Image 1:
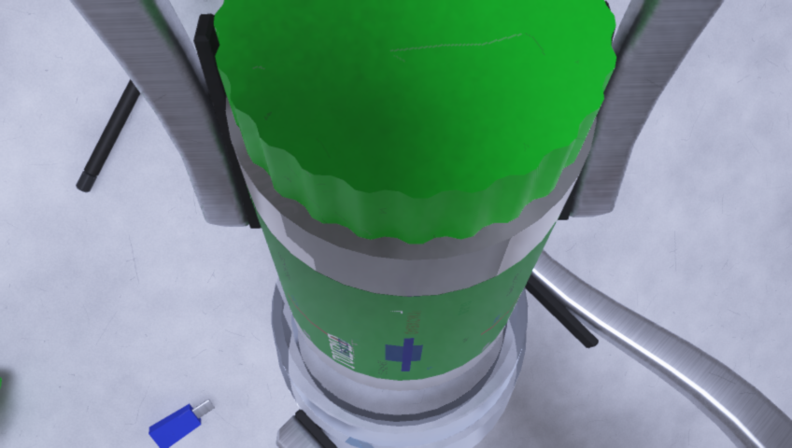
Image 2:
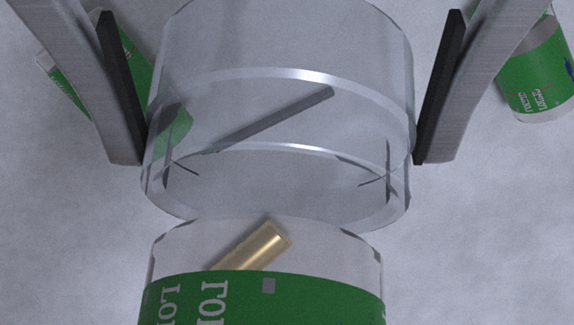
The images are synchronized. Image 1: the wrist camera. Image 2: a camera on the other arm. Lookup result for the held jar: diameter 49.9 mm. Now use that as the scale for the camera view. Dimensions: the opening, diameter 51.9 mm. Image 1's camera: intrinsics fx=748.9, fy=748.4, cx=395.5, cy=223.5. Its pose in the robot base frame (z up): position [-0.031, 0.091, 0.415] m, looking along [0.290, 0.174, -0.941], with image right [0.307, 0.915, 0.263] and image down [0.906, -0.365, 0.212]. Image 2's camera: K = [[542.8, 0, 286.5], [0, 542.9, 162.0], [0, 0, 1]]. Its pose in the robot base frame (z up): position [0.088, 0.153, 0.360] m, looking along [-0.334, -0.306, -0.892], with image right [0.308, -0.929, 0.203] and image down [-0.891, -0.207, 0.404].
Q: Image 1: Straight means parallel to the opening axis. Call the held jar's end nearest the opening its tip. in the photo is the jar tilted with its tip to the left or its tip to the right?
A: left

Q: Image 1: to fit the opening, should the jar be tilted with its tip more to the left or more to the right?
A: right

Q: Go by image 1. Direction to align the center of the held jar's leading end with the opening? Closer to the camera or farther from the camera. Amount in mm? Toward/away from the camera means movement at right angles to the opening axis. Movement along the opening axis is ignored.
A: Closer, 0.3 mm

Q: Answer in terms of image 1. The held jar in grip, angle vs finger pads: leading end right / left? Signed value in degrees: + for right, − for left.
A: -2

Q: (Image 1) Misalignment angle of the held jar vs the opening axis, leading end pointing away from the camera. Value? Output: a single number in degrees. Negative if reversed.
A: 3

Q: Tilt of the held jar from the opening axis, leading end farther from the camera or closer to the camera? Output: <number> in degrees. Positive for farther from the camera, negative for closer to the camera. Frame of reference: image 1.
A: 3

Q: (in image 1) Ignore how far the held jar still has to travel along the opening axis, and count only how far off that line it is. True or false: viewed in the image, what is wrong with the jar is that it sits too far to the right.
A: True

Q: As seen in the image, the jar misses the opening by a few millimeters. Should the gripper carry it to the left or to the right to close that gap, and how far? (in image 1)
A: To the left, 0.7 mm
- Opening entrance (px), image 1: (399, 303)
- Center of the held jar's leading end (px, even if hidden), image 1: (400, 281)
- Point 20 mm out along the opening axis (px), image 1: (396, 267)
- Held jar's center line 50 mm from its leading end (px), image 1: (406, 172)
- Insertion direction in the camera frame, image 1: [0.03, 0.47, 0.88]
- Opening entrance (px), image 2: (275, 202)
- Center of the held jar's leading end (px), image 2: (268, 254)
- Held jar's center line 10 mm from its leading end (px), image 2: (265, 299)
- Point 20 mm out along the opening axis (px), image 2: (268, 290)
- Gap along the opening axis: 12.2 mm
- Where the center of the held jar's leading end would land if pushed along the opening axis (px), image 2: (272, 202)
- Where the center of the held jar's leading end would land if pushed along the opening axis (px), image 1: (401, 302)

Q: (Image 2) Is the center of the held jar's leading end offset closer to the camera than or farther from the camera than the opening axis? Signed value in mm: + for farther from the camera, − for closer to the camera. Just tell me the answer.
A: -0.2

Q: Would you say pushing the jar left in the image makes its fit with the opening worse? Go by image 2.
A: Yes
